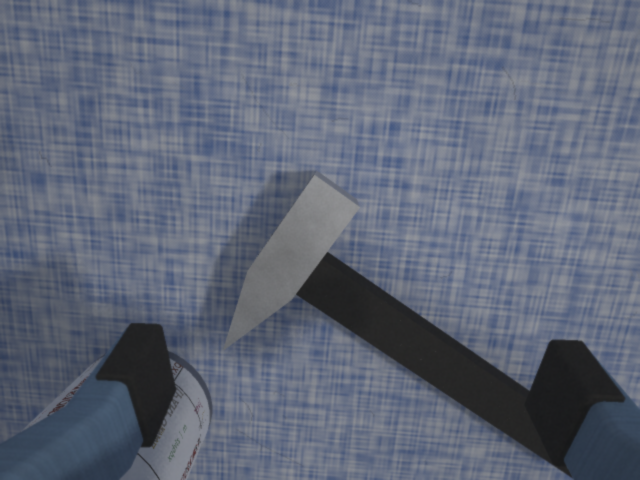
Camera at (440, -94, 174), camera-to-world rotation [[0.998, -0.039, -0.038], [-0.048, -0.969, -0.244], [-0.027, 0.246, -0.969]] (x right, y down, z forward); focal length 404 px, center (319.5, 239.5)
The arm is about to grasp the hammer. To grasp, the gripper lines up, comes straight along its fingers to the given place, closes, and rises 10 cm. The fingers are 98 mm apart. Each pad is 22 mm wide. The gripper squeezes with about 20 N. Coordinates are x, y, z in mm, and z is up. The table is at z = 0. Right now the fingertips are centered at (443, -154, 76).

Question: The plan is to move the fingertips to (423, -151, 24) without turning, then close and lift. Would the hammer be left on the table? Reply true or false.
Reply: true
